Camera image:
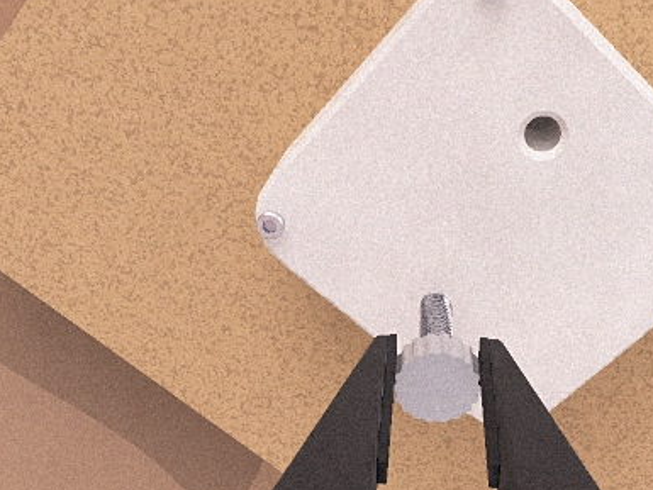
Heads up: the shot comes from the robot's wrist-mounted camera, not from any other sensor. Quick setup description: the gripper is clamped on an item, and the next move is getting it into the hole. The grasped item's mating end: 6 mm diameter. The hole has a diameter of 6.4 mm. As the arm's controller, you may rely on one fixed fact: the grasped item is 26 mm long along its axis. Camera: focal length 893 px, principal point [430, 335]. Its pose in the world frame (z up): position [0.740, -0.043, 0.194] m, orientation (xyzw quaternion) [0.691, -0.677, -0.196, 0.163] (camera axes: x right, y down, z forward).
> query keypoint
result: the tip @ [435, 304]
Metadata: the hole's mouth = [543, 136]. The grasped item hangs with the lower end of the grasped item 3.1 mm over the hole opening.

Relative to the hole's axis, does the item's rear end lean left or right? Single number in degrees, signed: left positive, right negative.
-3
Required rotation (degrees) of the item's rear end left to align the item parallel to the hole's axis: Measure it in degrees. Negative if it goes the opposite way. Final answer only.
3
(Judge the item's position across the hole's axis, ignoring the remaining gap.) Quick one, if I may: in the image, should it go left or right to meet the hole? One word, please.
right
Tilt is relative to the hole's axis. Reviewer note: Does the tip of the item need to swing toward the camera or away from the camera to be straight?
The tip needs to swing 4° away from the camera.
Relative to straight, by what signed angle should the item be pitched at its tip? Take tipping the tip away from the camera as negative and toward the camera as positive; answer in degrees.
-4°
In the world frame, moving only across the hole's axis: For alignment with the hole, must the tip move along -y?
yes
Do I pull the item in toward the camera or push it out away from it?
Pull it in toward the camera, 30.6 mm.
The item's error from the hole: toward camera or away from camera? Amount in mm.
Away from camera, 30.6 mm.
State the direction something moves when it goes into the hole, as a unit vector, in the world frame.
[0.00, 0.00, -1.00]
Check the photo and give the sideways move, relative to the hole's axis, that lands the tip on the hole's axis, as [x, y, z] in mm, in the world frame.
[31.5, -17.9, 0.0]
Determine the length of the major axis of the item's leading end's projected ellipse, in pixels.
31
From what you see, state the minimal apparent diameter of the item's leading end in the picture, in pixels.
26
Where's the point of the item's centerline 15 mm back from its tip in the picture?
[436, 349]
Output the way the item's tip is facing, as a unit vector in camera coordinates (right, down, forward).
[0.00, -0.55, 0.83]
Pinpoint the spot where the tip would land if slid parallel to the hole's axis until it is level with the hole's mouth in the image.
[436, 296]
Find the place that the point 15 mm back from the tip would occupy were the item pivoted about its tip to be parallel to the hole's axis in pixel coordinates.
[431, 344]
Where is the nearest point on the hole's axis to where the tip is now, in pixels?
[544, 141]
